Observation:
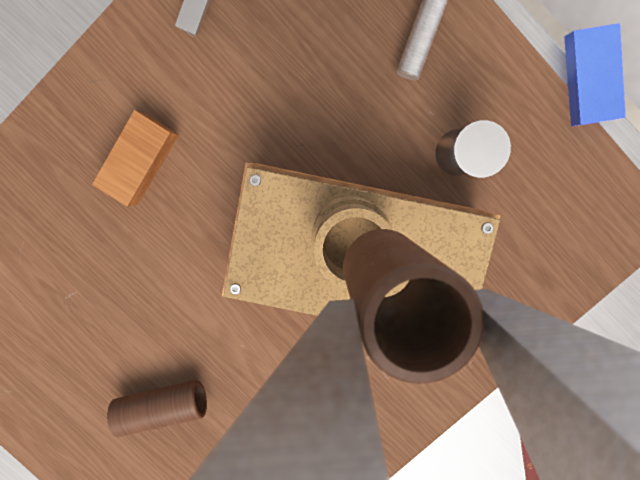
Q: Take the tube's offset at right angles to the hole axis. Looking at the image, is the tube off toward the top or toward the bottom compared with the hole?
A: It's off toward the top of the image.
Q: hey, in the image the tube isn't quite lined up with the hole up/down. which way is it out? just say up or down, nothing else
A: up
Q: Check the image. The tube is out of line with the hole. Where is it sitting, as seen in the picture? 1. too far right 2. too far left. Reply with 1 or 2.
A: 1
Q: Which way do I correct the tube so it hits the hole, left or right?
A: left
